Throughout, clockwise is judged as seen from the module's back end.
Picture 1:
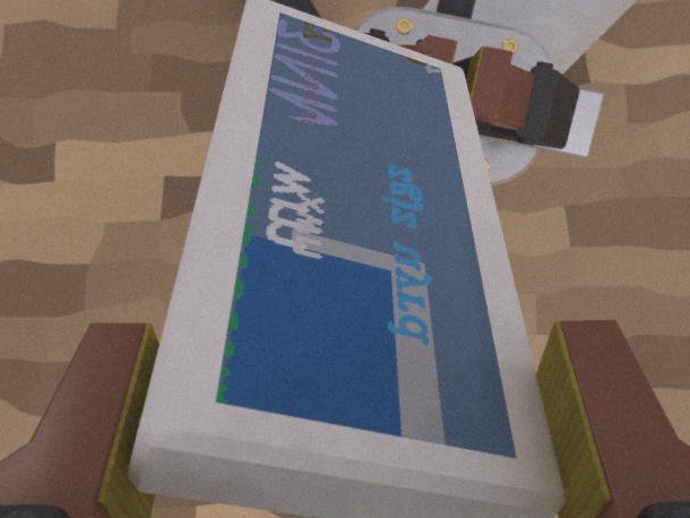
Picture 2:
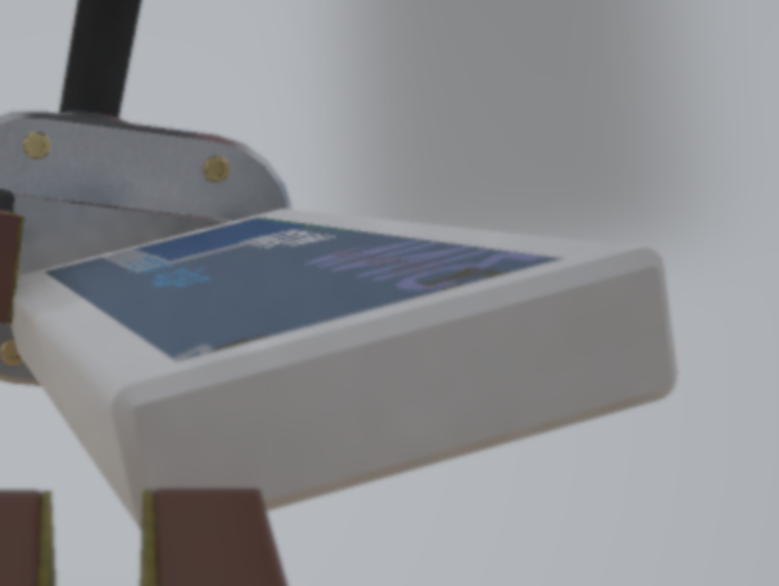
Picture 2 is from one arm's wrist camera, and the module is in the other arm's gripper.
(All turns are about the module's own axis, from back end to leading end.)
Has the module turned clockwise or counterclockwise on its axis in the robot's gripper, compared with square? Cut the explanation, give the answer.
Clockwise
